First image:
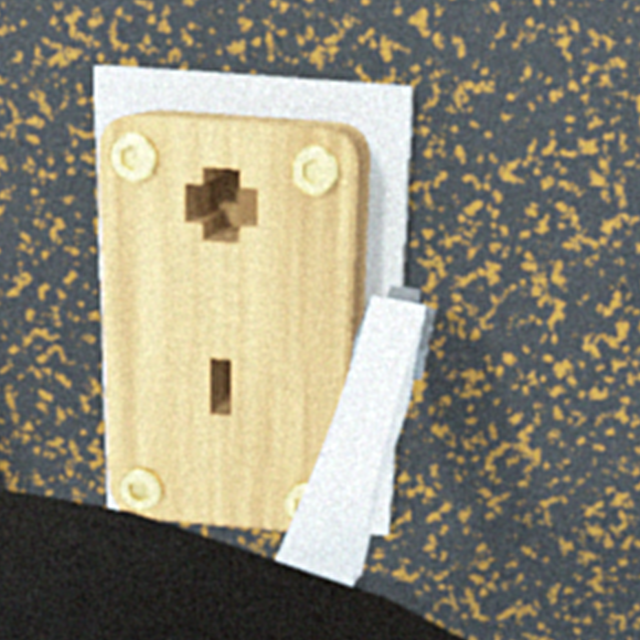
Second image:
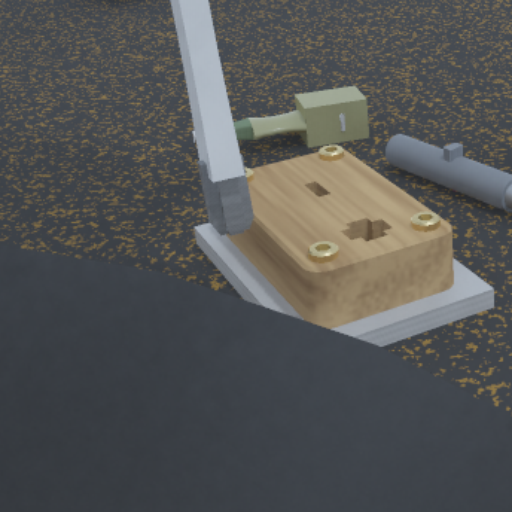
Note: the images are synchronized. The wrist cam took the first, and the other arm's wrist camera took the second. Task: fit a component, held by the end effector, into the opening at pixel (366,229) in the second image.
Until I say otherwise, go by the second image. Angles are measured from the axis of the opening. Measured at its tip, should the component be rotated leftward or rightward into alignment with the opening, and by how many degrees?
Leftward, 3°
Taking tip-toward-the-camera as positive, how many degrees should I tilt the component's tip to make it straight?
-8 degrees
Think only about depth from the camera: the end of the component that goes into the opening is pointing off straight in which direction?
Toward the camera
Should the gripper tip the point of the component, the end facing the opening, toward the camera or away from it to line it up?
Away from it
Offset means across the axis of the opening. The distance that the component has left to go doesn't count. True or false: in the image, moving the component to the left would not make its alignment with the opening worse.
False
